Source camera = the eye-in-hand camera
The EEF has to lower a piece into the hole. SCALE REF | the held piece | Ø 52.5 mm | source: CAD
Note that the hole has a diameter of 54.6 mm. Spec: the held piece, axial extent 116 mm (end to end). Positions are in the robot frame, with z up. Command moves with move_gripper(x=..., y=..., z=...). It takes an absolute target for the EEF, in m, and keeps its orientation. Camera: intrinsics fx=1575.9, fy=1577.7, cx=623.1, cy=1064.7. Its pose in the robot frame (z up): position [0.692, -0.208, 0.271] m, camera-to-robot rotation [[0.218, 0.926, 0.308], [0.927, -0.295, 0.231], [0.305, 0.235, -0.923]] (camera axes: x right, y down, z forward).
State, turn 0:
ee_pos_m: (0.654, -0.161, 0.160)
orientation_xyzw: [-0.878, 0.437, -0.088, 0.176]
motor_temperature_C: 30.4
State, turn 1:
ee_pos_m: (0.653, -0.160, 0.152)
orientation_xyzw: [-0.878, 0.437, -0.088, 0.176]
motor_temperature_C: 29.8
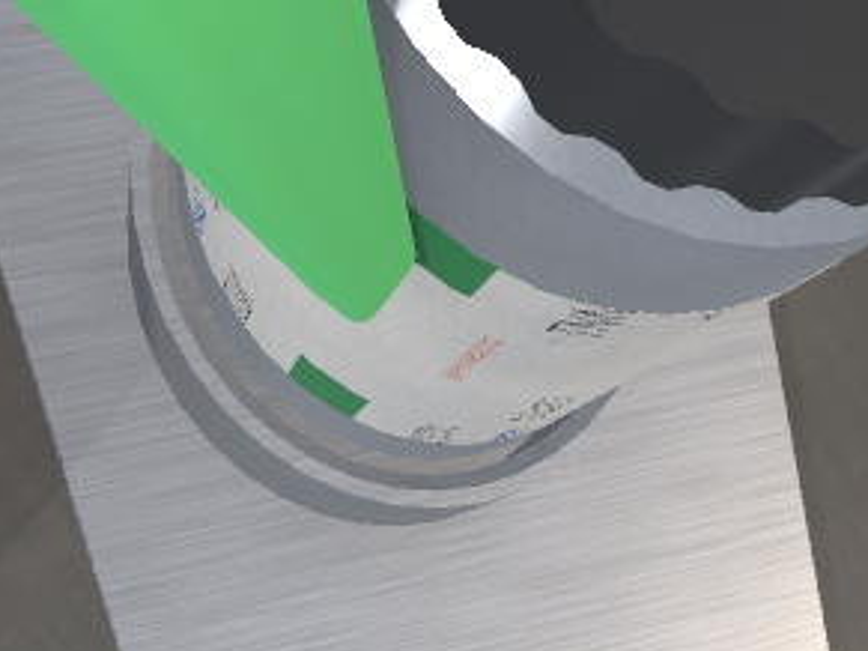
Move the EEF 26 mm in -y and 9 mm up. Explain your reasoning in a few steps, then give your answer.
Now at (0.653, -0.160, 0.152)
Move by (0.000, -0.026, 0.009)
x: 0.653 + 0.000 = 0.653
y: -0.160 - 0.026 = -0.186
z: 0.152 + 0.009 = 0.161
Answer: move_gripper(x=0.653, y=-0.186, z=0.161)
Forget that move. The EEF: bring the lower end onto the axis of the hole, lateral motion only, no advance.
move_gripper(x=0.653, y=-0.160, z=0.152)
